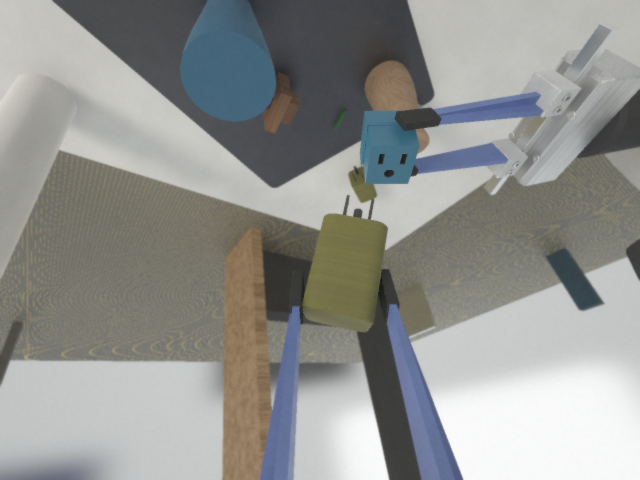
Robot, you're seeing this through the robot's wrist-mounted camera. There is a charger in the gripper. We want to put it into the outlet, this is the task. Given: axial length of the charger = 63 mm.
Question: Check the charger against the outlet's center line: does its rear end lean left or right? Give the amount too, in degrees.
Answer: left, 15°
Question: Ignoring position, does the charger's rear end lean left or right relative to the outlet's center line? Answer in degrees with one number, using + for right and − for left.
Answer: -15
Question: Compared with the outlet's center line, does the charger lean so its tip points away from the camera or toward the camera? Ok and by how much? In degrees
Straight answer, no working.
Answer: toward, 8°
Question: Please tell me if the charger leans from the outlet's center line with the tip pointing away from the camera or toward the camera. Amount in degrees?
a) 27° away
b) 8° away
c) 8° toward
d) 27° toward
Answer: c
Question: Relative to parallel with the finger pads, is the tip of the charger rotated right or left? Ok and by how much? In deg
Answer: right, 14°
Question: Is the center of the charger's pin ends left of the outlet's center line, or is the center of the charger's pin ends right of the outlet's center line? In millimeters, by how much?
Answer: left, 20 mm
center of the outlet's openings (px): (390, 166)
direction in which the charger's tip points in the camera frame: [0.22, -0.90, 0.37]
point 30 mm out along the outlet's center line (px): (397, 205)
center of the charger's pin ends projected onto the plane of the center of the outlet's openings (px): (356, 167)
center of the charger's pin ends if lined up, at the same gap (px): (397, 203)
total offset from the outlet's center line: 20 mm
